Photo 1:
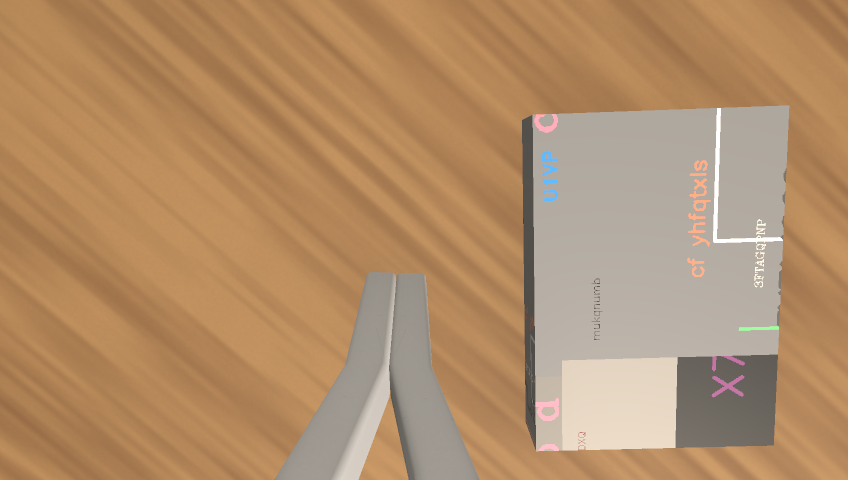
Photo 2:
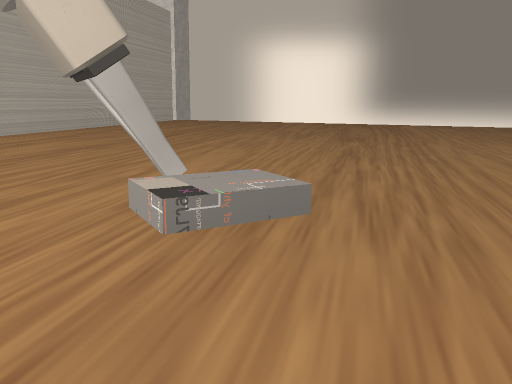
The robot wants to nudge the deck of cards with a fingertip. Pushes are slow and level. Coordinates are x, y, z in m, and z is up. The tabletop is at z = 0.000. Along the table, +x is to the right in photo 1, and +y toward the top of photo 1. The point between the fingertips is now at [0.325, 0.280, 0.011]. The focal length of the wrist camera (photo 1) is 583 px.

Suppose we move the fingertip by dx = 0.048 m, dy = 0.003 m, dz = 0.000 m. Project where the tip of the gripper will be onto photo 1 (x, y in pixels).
[588, 280]

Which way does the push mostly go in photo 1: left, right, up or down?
right

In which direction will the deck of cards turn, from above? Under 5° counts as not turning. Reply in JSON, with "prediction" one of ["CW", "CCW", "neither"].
{"prediction": "neither"}
